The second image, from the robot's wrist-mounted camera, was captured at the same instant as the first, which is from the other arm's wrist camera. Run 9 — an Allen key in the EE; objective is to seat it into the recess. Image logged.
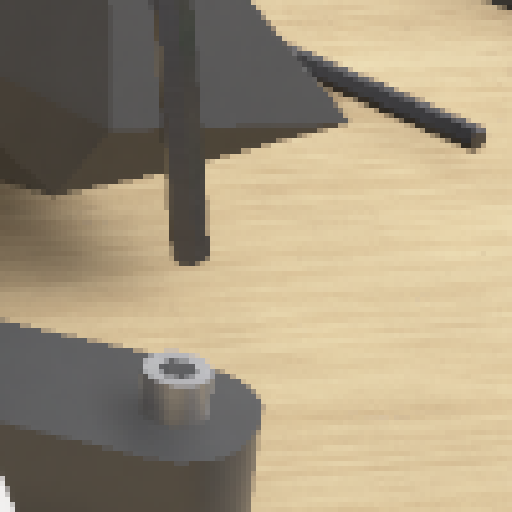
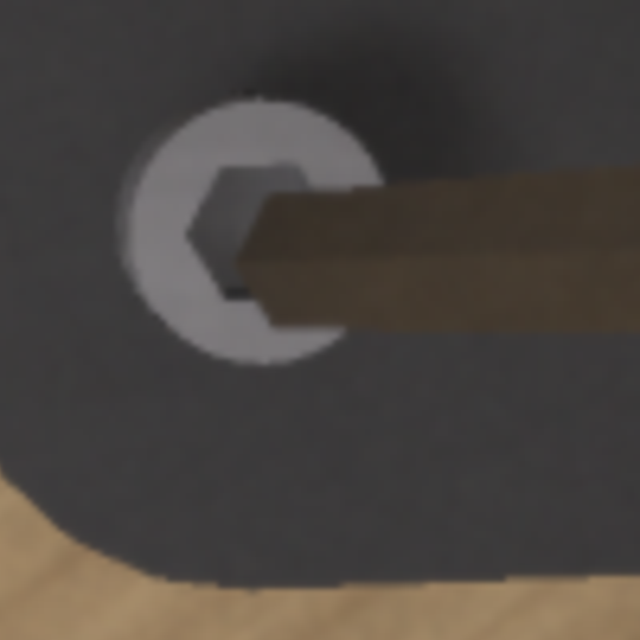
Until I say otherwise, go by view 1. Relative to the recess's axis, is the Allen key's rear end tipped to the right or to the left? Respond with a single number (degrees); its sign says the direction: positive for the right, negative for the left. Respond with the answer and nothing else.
-9
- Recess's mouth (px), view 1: [178, 368]
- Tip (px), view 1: [190, 258]
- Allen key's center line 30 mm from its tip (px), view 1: [172, 5]
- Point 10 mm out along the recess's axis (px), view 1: [186, 290]
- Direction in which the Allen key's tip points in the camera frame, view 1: [0.16, 0.90, 0.41]
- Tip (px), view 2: [307, 260]
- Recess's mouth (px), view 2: [261, 232]
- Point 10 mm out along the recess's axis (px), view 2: [294, 250]
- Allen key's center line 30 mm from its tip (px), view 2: [623, 249]
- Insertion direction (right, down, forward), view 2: [-0.14, -0.07, 0.99]
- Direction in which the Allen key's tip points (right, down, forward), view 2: [-0.28, 0.00, 0.96]
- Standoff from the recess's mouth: 13.9 mm
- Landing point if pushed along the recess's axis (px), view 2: [260, 234]
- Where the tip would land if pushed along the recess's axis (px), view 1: [178, 368]
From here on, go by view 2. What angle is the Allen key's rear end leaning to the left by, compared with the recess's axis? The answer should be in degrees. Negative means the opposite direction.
-8
